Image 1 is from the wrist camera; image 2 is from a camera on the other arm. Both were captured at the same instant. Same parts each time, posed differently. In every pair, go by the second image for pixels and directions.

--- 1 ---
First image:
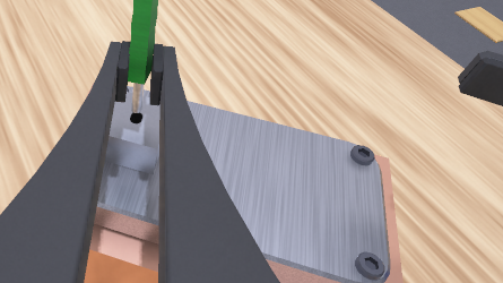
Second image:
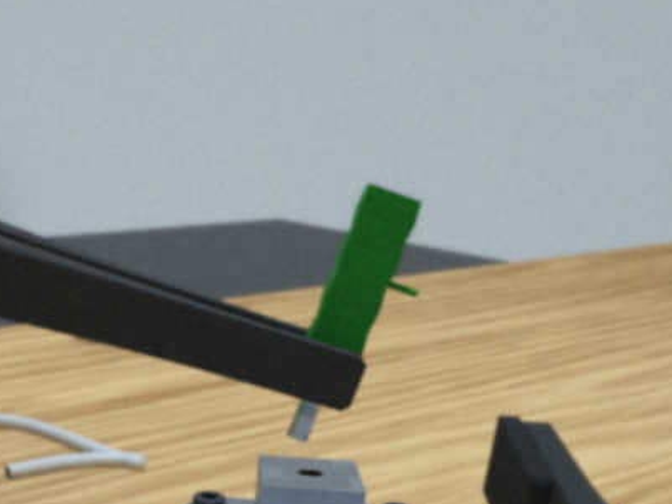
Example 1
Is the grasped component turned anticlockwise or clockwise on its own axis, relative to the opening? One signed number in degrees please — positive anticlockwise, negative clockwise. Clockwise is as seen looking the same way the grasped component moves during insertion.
1

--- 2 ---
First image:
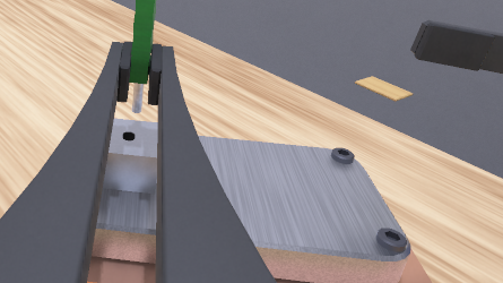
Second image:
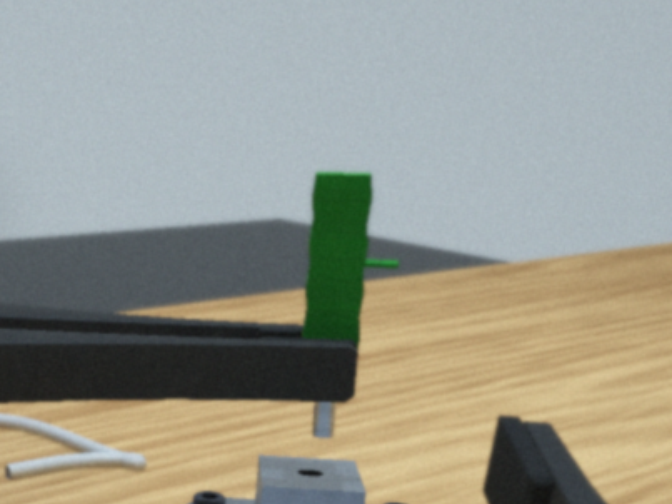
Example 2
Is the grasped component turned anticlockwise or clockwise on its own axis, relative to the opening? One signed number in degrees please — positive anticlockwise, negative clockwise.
-4

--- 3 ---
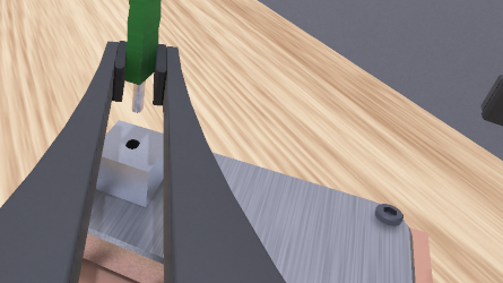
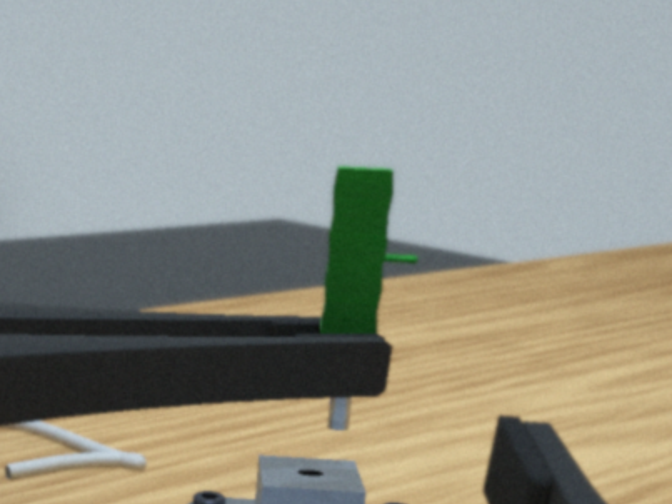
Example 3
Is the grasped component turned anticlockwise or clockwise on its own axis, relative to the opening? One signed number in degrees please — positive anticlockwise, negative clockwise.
-4

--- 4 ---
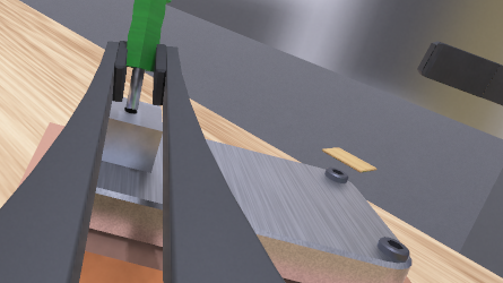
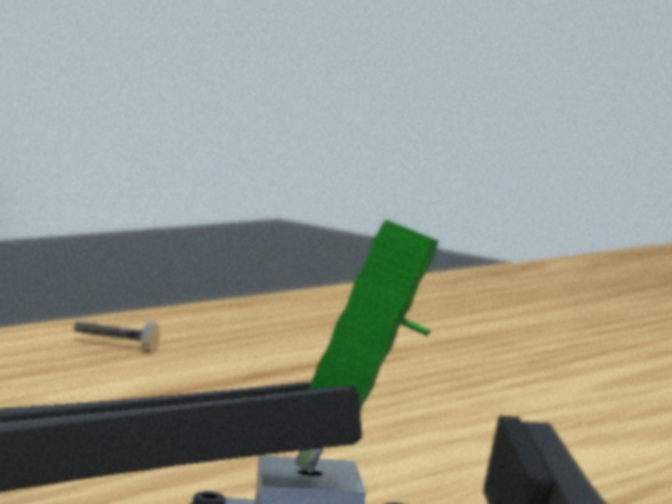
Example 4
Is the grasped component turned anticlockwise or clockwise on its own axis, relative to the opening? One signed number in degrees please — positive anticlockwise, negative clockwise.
-29
